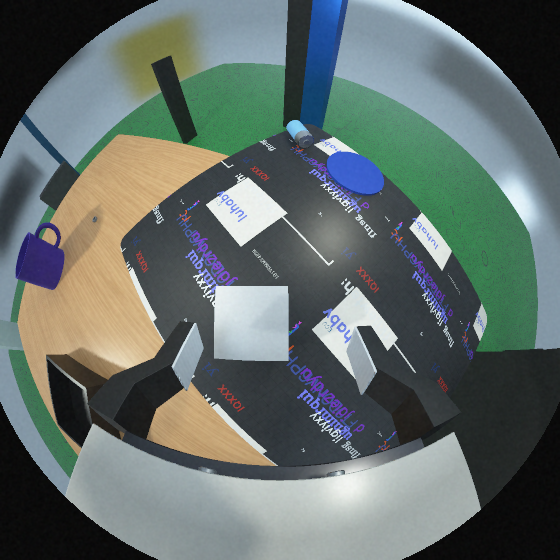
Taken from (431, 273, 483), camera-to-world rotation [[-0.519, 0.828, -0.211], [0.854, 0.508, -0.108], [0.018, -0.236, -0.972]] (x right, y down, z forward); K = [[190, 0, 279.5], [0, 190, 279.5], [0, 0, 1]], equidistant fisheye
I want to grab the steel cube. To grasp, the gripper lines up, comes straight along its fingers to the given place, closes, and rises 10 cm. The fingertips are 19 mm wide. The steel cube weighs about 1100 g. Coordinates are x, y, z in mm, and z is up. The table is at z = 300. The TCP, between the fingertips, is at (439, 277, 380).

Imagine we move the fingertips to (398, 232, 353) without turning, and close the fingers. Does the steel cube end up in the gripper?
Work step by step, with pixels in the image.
Open fingertips: (198, 255) and (309, 257)
Their height above the table: 53 mm
Way in: clear.
Between the pads: nothing. They close 8 mm to the side of it.
Answer: No
